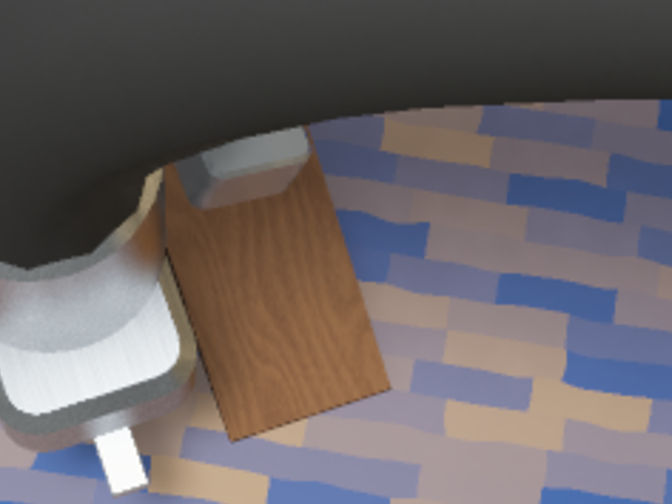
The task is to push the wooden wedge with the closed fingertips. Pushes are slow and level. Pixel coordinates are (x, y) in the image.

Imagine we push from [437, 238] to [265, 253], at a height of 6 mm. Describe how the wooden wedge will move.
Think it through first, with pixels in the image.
In the image, it goes mostly left.
The center of mass is at [254, 252].
The push's line passes through the center of mass.
Pushing left, through the center of mass, slides it with almost no turn.
Answer: It slides along with almost no turn.
